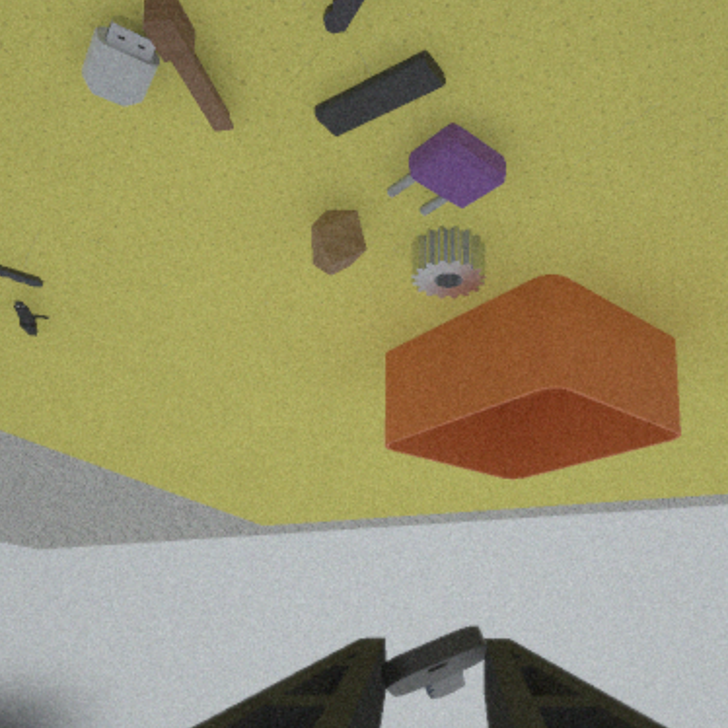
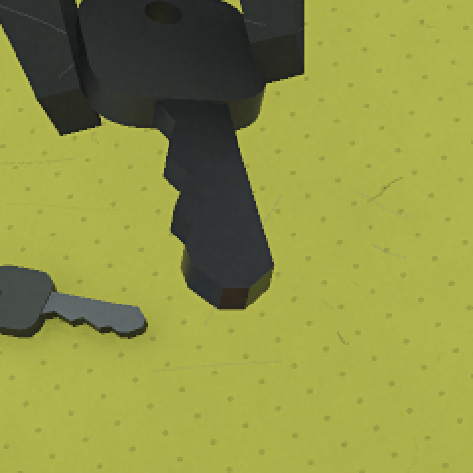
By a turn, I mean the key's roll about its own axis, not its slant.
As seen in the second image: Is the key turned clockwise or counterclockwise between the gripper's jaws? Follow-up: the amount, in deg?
23 deg clockwise
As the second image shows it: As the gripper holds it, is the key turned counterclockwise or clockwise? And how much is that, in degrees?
23 deg clockwise
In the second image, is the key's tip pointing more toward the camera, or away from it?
toward
